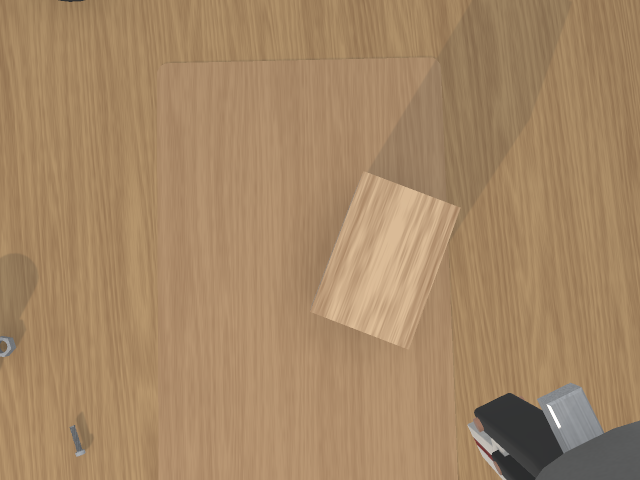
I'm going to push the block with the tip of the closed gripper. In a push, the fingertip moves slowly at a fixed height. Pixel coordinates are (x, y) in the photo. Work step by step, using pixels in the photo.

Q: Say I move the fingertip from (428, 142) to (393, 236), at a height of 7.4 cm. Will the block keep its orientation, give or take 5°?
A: Center of mass: (377, 261)
Looking along the push, its line passes 0.1 cm left of the center of mass.
That leaves almost no lever to turn it.
Answer: Yes.
